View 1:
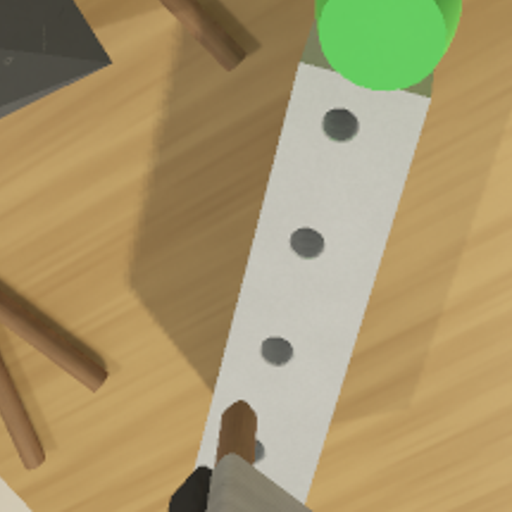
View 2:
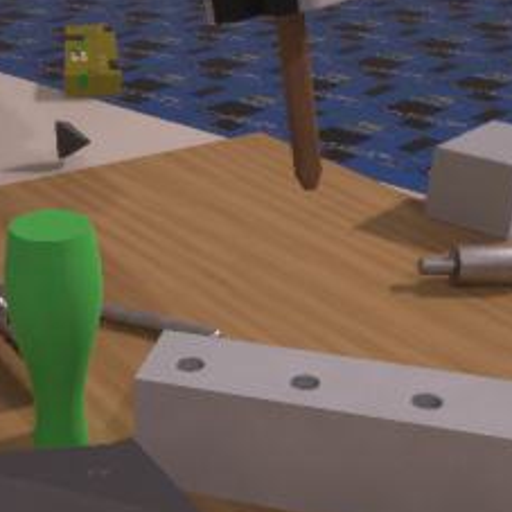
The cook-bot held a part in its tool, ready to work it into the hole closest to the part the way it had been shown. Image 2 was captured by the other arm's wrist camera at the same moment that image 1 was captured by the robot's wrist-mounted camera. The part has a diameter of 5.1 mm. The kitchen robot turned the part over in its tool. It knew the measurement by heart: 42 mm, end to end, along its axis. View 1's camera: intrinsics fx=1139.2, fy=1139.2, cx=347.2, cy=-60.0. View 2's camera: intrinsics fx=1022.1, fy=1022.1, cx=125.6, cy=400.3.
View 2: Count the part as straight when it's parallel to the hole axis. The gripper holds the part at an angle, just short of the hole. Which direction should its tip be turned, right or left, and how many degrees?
Left, 12 degrees

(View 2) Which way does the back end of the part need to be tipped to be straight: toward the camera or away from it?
The back end needs to be tipped toward the camera.

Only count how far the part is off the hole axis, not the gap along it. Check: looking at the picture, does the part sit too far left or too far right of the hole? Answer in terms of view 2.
Too far left

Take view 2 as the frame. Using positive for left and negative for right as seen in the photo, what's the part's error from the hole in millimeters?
+2.3 mm

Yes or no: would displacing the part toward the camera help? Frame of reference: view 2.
No
